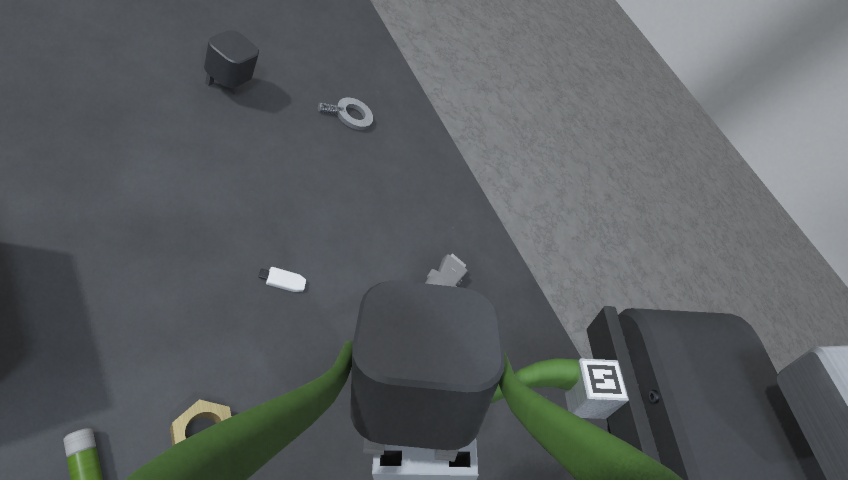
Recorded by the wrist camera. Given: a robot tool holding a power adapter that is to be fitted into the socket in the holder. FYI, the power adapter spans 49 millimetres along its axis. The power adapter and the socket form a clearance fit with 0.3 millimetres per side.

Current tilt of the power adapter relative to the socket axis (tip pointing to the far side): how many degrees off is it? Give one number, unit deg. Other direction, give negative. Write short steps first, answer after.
Tip at (410,422)
30 mm back along its center line: (421,370)
If it were straight, that would be at (410,388)
The difference has a component of 19.7 px to the far side
At about 3.46 px/mm, that's 19.7 / 3.46 = 5.7 mm
Its tail end leans asin(5.7 / 30) = 11° that way, so its tip points to the near side
Answer: -11
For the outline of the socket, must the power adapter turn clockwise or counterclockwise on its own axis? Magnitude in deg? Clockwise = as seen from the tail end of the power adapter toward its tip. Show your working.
Across its tip, its midline runs from (367,418) to (453,426)
Matched to the socket, that would run from (367,420) to (453,425)
So it's rolled about 2° clockwise
Answer: counterclockwise, 2°
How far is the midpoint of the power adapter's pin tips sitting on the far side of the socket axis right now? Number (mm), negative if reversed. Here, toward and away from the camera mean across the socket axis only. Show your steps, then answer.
Tip at (410,422), socket at (425,427)
Gap along the axis ≈ 3.9 mm
Pushed straight in, it lands at (410,426)
Its miss has a component of 1.3 px to the far side
Scale that way ≈ 3.11 px/mm
Offset = 1.3 / 3.11 = 0.4 mm
Answer: 0.4
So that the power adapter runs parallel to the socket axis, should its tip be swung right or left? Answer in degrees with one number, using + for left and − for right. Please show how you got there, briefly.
Tip at (410,422)
30 mm back along its center line: (421,370)
If it were straight, that would be at (410,388)
The difference has a component of 10.7 px right
At about 3.56 px/mm, that's 10.7 / 3.56 = 3.0 mm
Its tail end leans asin(3.0 / 30) = 6° that way, so its tip points left
Answer: -6
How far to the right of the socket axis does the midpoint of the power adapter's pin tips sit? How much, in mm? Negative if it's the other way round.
-4.9
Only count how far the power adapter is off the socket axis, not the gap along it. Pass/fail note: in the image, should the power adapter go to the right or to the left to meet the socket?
To the right
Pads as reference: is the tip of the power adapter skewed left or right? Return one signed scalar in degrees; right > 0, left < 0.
-5
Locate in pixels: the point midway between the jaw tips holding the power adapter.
(424,351)
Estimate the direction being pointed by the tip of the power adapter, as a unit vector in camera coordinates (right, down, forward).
[-0.12, 0.76, 0.64]
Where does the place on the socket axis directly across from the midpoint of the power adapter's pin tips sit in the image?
(425,424)
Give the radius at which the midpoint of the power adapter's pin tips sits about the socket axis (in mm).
4.9 mm
